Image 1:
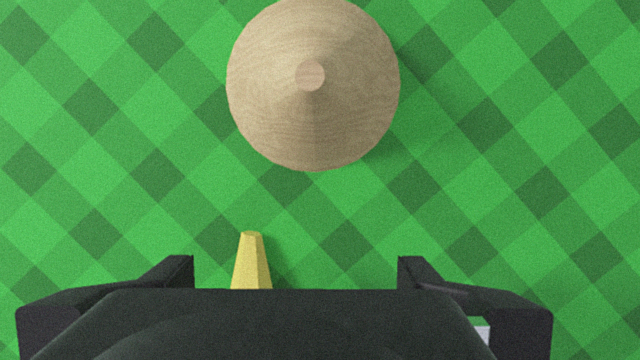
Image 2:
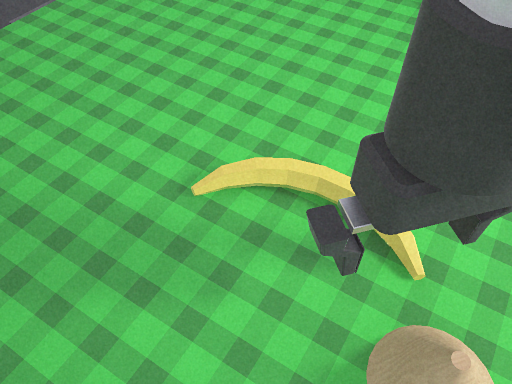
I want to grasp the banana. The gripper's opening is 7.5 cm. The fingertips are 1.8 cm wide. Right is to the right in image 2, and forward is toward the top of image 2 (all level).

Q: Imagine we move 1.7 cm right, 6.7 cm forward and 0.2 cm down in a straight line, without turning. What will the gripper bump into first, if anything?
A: Nothing
